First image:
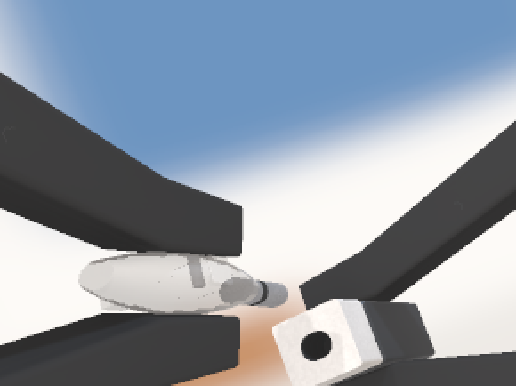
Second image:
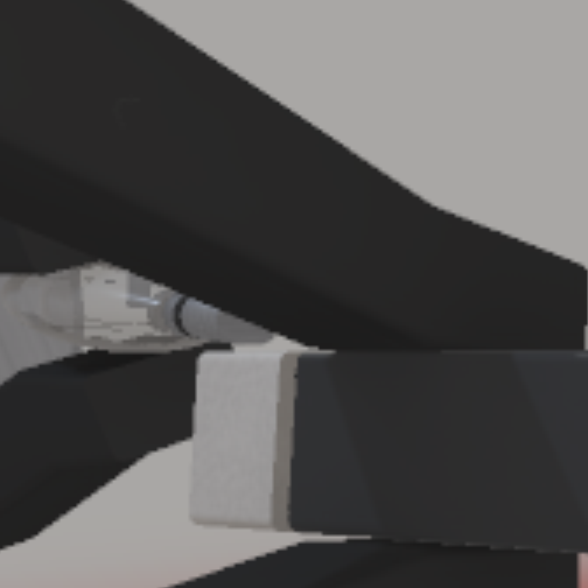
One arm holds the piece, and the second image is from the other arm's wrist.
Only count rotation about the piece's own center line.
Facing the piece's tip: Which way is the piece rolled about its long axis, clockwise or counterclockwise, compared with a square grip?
clockwise
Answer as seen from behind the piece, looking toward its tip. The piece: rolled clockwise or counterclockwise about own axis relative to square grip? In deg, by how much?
20° counterclockwise
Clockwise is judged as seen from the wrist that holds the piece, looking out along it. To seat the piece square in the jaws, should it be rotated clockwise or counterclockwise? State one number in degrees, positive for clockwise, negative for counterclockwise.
20
